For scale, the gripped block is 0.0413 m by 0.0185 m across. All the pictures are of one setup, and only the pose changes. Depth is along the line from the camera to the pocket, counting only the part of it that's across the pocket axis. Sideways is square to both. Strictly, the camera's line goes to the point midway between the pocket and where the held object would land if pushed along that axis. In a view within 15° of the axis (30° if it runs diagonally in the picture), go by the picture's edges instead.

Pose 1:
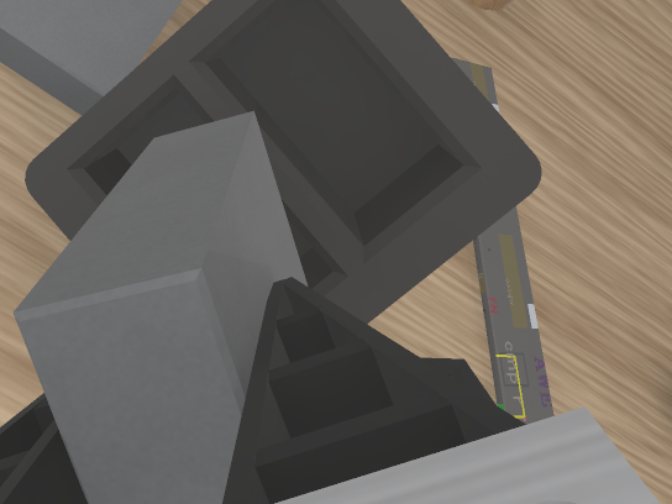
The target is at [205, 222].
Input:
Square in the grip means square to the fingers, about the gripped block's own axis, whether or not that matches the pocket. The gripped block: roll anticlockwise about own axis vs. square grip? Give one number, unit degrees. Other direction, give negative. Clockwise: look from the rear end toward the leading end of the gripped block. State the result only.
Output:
-4.4

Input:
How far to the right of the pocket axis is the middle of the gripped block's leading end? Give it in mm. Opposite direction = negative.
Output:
6.3

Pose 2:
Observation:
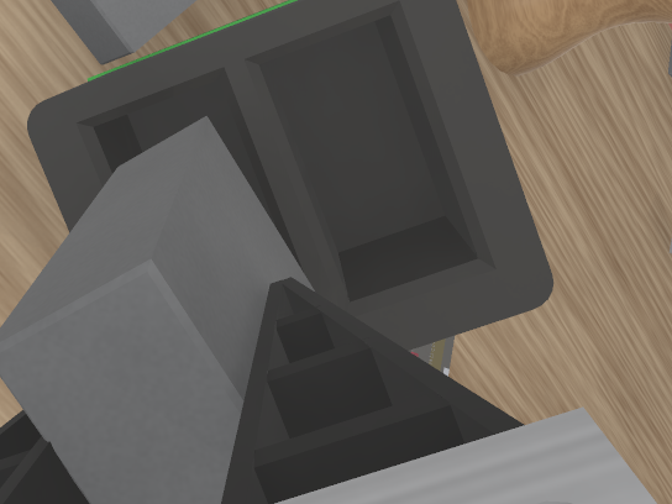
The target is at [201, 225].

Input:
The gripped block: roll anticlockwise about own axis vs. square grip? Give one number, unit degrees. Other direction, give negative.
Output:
9.6

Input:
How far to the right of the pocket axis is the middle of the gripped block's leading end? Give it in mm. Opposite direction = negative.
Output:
4.2

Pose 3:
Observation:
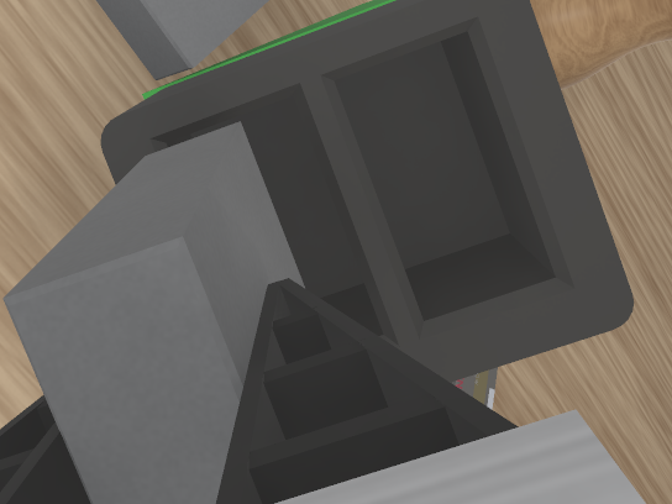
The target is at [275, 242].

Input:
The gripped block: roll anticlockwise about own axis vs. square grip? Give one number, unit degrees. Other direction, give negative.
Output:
0.0

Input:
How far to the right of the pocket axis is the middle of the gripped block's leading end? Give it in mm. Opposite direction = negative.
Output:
-7.4

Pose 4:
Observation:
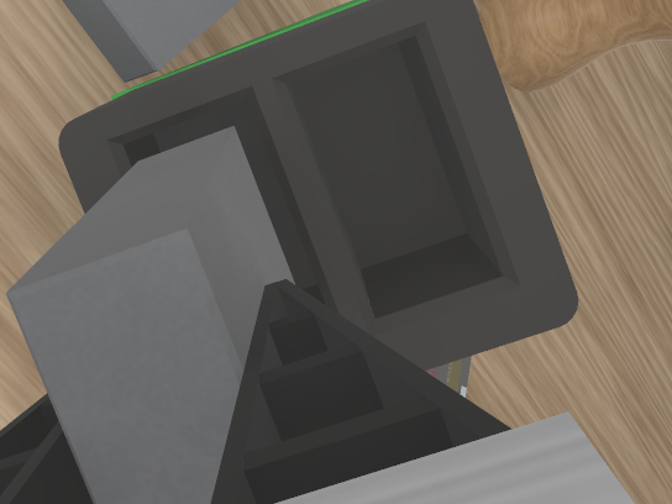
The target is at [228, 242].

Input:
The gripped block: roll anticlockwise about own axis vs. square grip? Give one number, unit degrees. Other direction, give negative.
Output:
0.0

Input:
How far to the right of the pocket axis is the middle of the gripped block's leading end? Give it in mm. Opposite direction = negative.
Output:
0.0

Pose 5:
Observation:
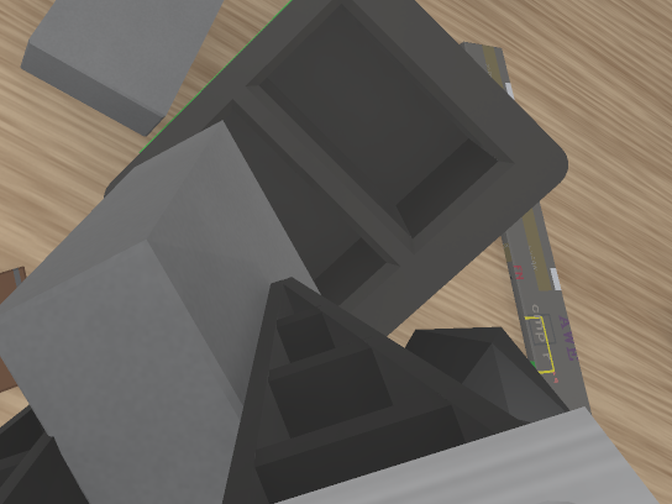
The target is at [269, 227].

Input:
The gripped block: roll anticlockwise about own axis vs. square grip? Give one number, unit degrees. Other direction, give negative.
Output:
8.1

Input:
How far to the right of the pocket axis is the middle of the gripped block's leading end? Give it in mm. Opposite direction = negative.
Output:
-6.4

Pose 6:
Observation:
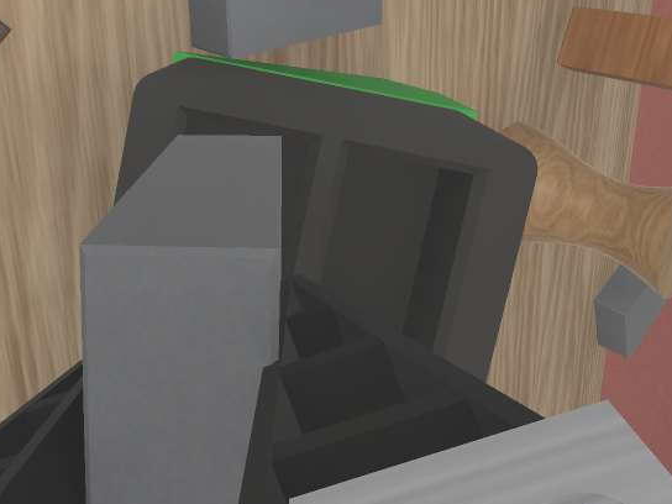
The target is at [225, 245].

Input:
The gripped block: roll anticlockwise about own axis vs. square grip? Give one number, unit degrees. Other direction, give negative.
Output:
-20.8

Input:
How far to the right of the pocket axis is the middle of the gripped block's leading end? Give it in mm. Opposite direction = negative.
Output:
1.0

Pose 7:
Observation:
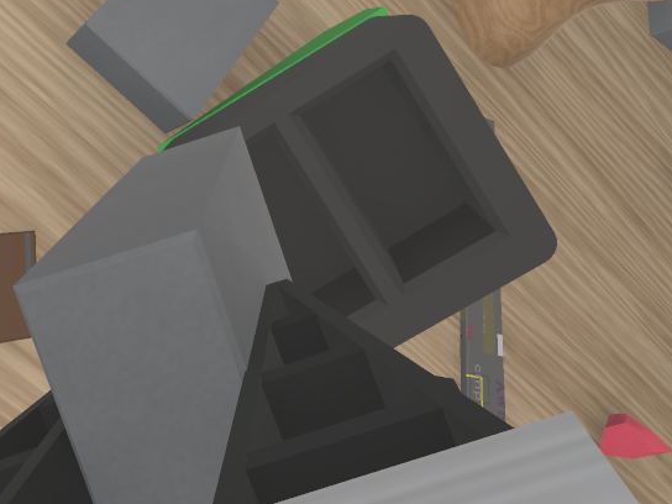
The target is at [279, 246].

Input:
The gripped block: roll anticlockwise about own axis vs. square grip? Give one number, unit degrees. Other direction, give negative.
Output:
-2.3

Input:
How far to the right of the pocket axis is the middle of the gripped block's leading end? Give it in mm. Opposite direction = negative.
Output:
-10.7

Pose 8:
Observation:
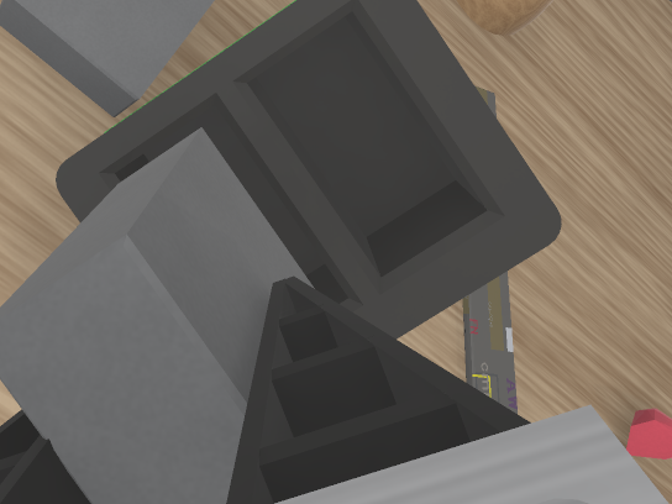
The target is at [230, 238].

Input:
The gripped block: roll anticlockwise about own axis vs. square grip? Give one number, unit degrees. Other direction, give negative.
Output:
13.7
